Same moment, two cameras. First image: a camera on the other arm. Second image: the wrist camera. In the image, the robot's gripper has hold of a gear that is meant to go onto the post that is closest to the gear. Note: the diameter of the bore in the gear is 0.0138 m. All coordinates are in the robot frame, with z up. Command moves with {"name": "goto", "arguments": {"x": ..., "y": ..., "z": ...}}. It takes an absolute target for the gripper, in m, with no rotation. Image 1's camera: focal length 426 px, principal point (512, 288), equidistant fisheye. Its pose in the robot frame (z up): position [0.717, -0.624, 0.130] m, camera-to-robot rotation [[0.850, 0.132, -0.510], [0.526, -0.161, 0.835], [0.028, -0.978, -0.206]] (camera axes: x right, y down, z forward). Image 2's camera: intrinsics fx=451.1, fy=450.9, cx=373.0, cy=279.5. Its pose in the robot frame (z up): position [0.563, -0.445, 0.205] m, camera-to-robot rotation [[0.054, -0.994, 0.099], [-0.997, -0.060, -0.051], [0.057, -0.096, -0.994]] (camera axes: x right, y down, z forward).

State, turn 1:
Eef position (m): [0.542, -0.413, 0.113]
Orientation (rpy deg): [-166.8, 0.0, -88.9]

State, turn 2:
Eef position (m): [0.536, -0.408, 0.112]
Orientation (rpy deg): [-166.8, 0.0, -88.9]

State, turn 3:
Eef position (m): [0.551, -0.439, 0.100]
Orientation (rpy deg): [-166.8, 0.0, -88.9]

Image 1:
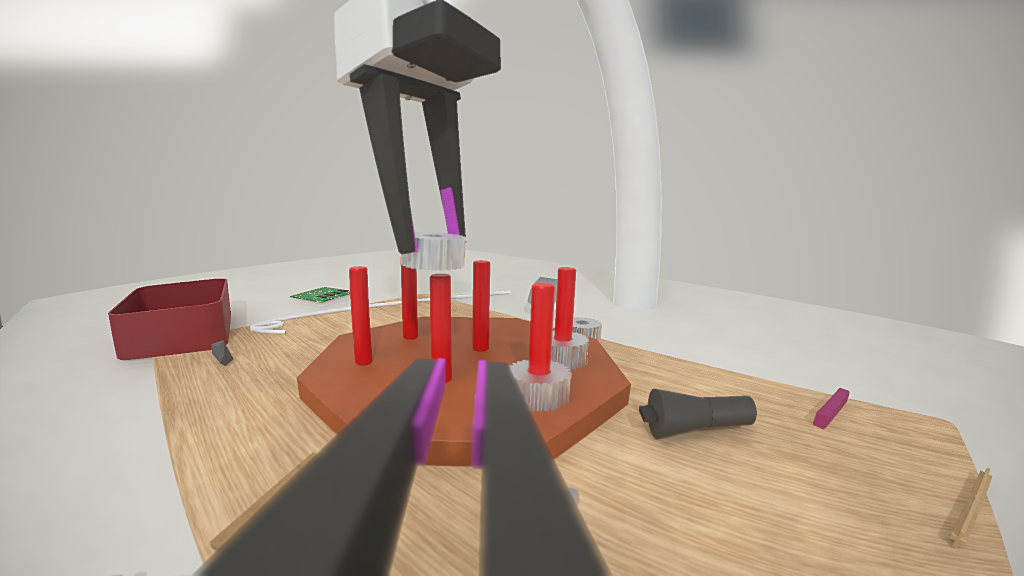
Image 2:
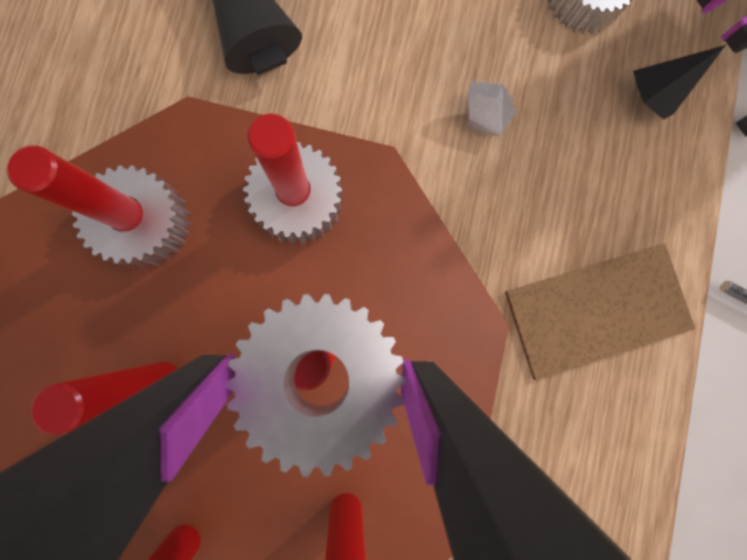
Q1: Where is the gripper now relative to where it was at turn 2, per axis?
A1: [0.015, -0.031, -0.012]
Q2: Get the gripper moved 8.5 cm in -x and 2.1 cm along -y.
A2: {"name": "goto", "arguments": {"x": 0.466, "y": -0.460, "z": 0.100}}
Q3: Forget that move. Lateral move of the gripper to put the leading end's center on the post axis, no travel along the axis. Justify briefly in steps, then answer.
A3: Now at [0.551, -0.439, 0.100]
Move by [0.002, 0.005, 0.000]
x: 0.551 + 0.002 = 0.553
y: -0.439 + 0.005 = -0.434
z: 0.100 + 0.000 = 0.100
Final answer: {"name": "goto", "arguments": {"x": 0.553, "y": -0.434, "z": 0.100}}
